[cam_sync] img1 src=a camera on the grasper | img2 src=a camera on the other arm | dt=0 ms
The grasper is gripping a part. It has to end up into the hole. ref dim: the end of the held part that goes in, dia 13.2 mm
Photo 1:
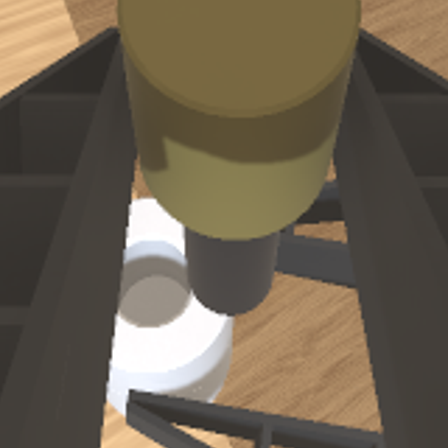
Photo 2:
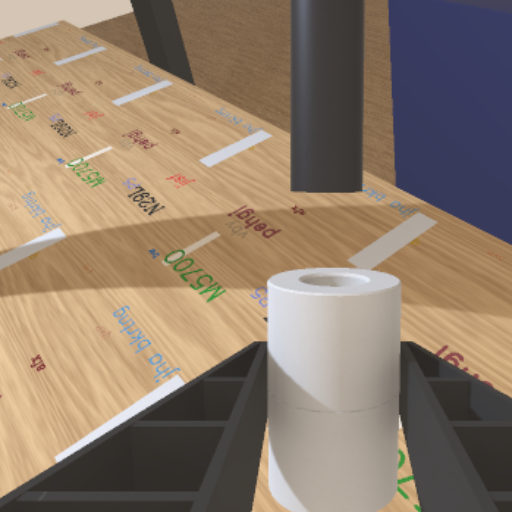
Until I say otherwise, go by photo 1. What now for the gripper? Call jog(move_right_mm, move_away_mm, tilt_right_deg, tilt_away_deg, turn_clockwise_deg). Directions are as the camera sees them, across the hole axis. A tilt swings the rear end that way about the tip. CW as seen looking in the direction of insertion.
jog(-12.7, 5.0, 0, 0, 0)

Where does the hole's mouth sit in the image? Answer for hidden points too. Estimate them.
[150, 279]

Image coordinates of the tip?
[230, 269]

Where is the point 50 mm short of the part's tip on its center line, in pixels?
[234, 134]

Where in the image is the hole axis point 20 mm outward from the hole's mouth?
[144, 240]

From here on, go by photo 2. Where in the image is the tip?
[326, 191]

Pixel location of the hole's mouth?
[334, 279]

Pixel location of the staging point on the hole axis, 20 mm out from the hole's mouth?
[335, 184]

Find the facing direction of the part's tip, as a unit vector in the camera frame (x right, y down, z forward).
[-0.01, 1.00, 0.10]

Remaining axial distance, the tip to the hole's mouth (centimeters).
1.90 cm

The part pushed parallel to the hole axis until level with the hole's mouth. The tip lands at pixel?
[326, 293]

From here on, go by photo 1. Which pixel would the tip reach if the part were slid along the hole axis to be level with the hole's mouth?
[229, 304]
